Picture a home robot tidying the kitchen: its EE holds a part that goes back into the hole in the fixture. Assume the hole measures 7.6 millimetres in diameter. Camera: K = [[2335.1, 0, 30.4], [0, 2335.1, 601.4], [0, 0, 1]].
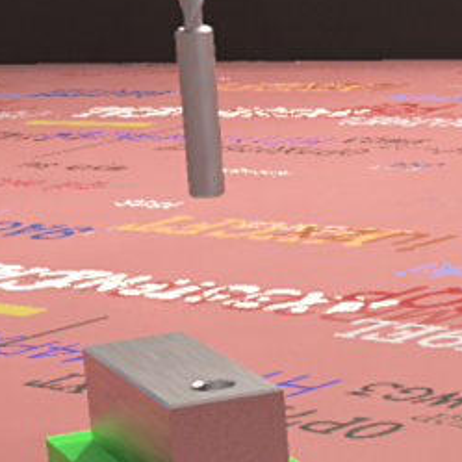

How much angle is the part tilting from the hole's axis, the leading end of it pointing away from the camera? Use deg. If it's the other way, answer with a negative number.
0
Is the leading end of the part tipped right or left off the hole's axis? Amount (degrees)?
0°
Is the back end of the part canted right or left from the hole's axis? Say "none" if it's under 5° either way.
none
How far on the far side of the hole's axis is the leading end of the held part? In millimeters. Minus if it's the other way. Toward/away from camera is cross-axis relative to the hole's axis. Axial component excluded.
12.1
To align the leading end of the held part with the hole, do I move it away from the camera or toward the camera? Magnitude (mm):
Toward, 12.1 mm
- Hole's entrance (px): [212, 385]
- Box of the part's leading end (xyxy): [192, 193, 221, 198]
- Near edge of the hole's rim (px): [213, 390]
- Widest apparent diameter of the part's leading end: 29 px
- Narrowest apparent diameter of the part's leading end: 4 px
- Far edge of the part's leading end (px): [207, 194]
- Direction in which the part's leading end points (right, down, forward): [0.10, 0.95, 0.30]
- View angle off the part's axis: 82°
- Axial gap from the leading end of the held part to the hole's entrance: 31.2 mm
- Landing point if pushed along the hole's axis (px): [222, 369]
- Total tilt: 0°
